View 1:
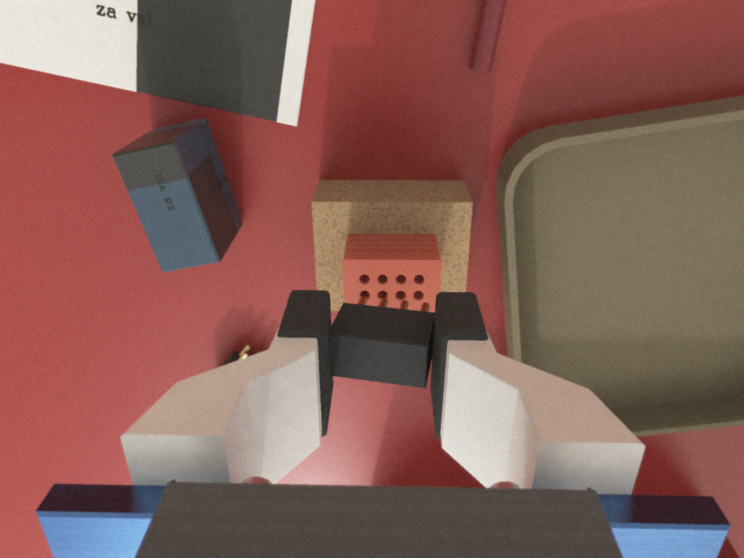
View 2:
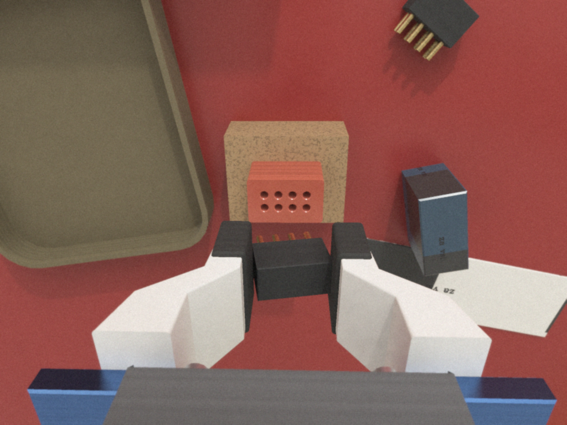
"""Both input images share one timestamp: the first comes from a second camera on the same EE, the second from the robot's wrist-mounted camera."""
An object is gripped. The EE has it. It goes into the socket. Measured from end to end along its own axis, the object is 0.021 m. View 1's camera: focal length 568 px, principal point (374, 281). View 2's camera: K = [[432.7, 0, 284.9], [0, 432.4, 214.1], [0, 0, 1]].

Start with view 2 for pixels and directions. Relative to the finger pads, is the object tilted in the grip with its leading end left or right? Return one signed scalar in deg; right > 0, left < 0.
-10.7
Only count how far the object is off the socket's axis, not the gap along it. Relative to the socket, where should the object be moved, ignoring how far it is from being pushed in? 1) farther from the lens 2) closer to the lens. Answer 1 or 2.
2
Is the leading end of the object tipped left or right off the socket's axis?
left
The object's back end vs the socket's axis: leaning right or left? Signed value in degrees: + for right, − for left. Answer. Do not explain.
10.7
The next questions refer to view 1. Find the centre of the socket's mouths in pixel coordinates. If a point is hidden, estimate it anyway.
(391, 287)
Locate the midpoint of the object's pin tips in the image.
(394, 311)
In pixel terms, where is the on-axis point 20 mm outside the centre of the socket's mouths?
(392, 325)
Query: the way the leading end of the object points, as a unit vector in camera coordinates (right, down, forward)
[0.21, -0.45, 0.87]
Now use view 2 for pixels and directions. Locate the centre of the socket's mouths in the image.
(285, 201)
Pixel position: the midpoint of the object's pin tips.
(283, 242)
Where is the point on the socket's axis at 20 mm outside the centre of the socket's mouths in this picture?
(284, 229)
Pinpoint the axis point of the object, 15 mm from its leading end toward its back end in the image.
(291, 269)
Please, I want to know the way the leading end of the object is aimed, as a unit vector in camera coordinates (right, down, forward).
[-0.17, -0.46, 0.87]
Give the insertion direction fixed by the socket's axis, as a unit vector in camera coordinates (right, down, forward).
[0.02, -0.46, 0.89]
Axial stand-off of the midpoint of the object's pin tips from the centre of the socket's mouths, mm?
20.9 mm
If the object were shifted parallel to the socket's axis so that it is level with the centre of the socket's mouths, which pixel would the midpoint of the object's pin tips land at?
(284, 212)
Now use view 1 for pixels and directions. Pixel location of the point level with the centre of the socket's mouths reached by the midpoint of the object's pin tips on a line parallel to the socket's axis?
(393, 272)
